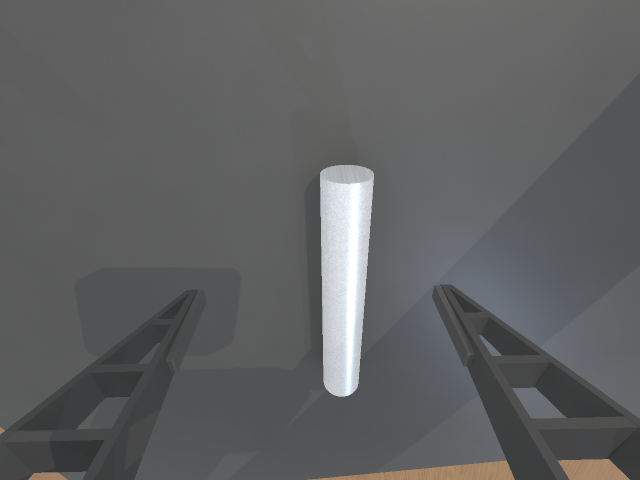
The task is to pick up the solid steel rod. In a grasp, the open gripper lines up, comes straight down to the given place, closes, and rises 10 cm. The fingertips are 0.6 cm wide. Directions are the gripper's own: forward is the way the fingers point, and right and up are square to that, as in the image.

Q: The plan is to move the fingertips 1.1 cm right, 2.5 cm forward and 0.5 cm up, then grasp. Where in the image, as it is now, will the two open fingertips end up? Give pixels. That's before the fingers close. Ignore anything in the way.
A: [246, 245] and [441, 241]

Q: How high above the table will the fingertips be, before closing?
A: 1.9 cm

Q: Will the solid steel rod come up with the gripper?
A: No
